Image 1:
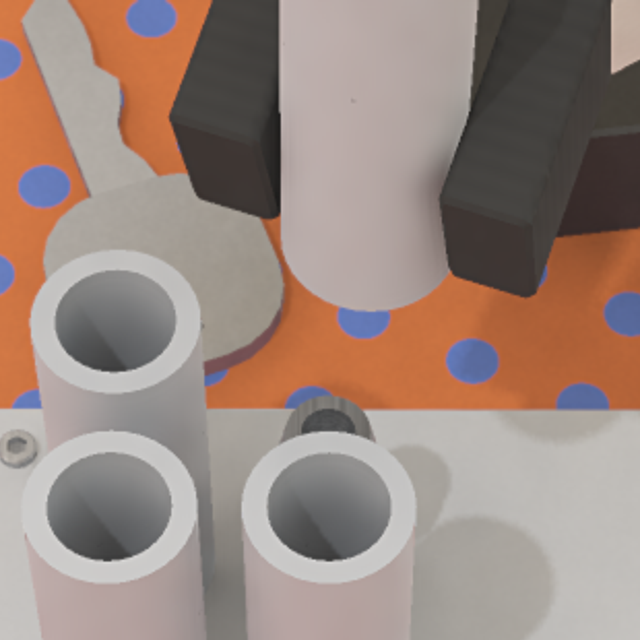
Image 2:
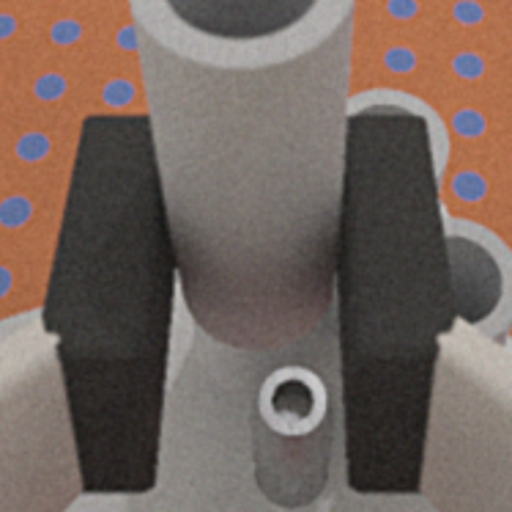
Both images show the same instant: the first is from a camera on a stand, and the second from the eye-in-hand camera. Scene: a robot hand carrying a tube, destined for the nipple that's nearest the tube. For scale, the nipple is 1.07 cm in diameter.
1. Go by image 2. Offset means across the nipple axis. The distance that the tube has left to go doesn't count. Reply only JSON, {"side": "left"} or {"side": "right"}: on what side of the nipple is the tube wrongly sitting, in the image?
{"side": "left"}

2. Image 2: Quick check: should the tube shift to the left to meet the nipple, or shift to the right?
It should shift to the right.
